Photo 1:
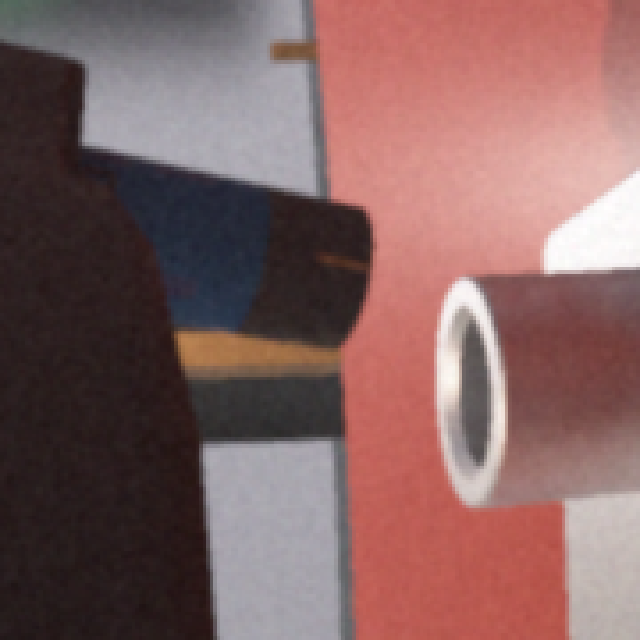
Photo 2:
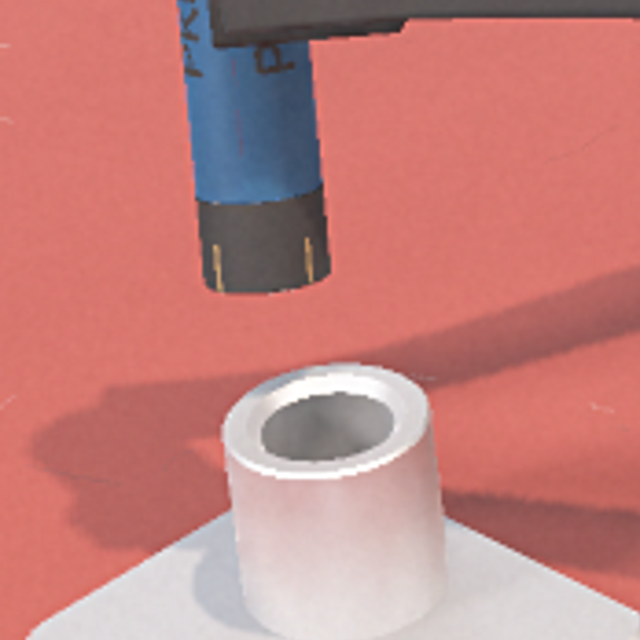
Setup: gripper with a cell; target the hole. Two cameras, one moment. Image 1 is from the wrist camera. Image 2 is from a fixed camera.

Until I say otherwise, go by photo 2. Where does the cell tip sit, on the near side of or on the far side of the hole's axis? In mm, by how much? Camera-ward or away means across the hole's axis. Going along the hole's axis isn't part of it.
10.7 mm to the far side
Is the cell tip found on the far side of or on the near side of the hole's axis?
Far side
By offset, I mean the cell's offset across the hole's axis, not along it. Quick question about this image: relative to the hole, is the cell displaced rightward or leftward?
It's displaced leftward.
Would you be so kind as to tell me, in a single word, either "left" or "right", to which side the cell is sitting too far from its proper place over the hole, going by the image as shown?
left
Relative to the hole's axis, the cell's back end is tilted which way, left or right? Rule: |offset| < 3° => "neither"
neither
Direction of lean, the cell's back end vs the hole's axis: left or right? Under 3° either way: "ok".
ok
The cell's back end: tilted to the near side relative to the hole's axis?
No
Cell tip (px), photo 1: (348, 279)
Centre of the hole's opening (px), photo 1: (465, 392)
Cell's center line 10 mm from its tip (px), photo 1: (248, 259)
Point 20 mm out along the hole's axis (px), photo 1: (263, 403)
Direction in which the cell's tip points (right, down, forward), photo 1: [0.97, 0.22, 0.09]
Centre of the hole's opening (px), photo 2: (326, 417)
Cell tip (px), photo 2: (267, 280)
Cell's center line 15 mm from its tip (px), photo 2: (255, 147)
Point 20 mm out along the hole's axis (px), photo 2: (306, 255)
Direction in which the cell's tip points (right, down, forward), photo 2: [0.09, 1.00, 0.01]
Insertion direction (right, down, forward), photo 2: [0.10, 0.96, 0.28]
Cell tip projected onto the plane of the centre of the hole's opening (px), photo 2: (279, 372)
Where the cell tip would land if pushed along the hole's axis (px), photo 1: (465, 274)
